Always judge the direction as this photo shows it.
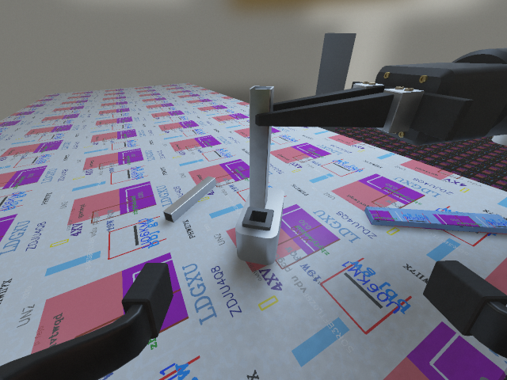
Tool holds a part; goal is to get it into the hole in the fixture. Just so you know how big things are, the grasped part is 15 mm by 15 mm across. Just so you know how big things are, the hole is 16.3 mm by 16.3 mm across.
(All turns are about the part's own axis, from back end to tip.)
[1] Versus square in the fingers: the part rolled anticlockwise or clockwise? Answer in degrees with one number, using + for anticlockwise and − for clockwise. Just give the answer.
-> -25.1

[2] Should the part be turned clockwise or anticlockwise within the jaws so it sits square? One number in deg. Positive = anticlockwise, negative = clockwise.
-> 25.1
